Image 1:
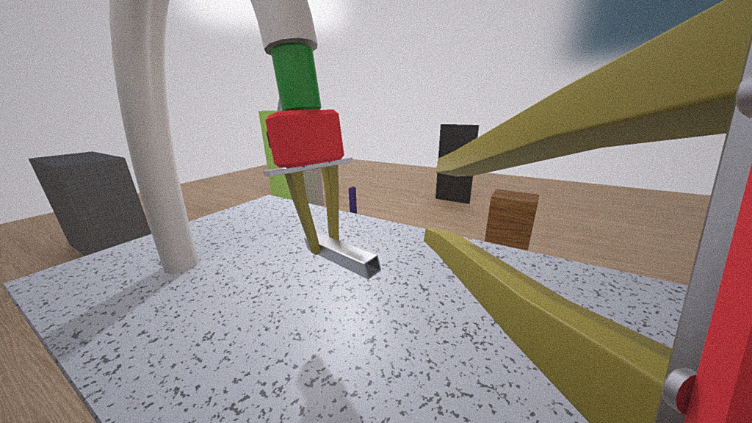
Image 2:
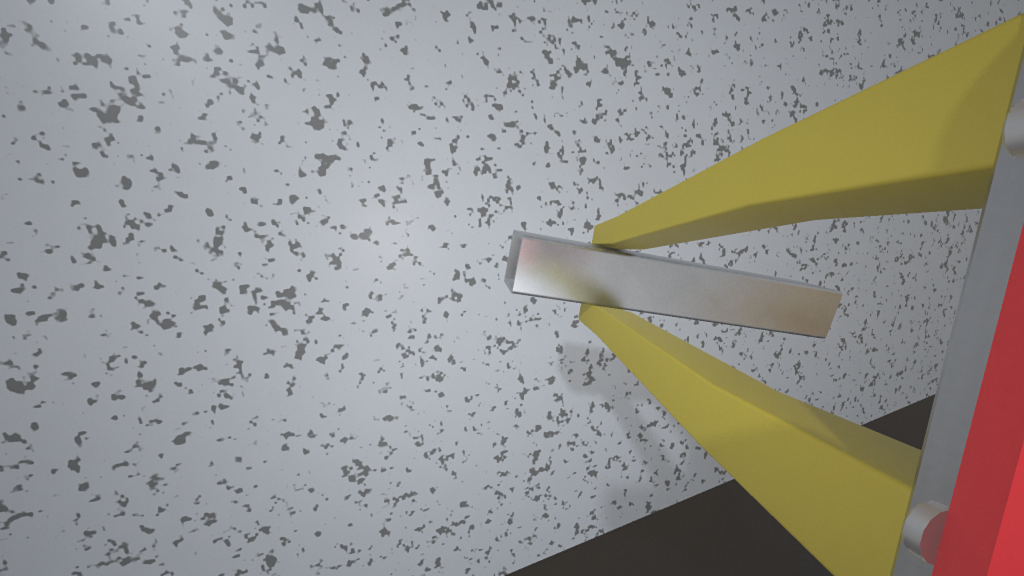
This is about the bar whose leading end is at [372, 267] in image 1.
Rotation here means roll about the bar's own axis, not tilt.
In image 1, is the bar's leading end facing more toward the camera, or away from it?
toward
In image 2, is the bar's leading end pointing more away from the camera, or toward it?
away
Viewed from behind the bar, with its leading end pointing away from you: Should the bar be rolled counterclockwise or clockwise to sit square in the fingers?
counterclockwise
